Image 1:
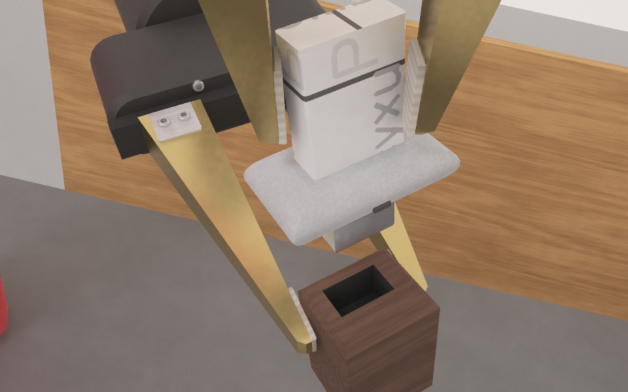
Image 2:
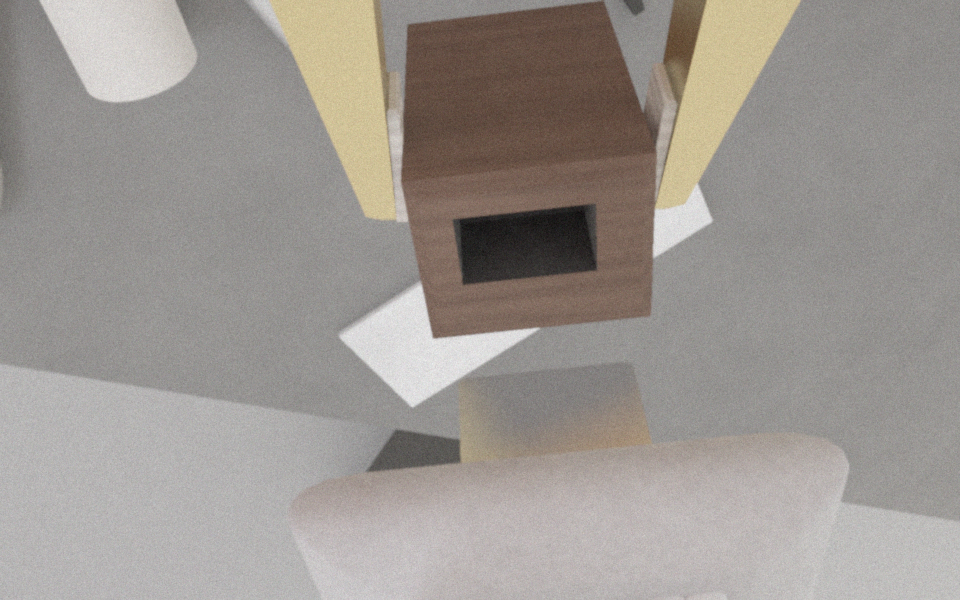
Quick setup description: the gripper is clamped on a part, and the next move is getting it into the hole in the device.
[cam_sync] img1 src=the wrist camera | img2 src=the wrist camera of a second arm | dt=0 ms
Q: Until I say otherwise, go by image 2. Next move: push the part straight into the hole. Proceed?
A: Yes. It's lined up and straight, so guide it straight in.
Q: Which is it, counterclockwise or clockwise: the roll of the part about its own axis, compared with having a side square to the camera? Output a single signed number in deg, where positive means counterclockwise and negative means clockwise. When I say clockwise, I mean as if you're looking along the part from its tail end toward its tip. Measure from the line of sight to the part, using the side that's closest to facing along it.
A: -2
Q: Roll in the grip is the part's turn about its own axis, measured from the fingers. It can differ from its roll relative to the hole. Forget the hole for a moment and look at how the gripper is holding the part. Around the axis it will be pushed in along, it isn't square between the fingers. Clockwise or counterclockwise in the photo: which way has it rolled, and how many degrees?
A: counterclockwise, 25 degrees
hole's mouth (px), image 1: [358, 289]
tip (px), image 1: [354, 227]
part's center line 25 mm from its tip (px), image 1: [349, 152]
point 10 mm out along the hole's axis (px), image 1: [356, 268]
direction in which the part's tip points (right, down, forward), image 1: [0.09, 0.73, 0.68]
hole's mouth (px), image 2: [526, 245]
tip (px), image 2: [547, 403]
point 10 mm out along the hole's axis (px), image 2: [533, 297]
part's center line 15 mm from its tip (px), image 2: [563, 523]
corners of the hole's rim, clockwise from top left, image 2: [452, 219], [596, 203], [597, 270], [462, 285]
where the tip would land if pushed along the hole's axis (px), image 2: [526, 245]
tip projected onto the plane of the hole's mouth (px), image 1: [358, 289]
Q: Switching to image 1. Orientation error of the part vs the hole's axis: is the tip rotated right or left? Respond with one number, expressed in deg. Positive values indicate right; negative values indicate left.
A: 0
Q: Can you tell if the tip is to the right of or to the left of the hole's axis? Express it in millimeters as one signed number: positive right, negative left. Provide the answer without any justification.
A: 0.0
